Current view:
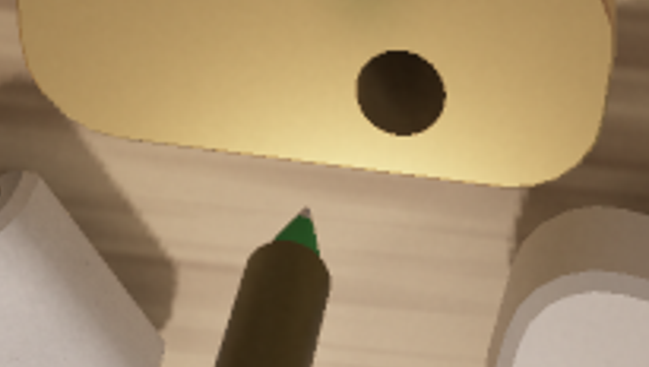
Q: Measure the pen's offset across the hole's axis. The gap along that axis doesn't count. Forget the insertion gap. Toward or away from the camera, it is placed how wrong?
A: Too far away from the camera
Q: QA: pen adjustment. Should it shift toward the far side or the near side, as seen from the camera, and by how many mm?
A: Near side, 6 mm
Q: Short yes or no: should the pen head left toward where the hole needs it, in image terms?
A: No
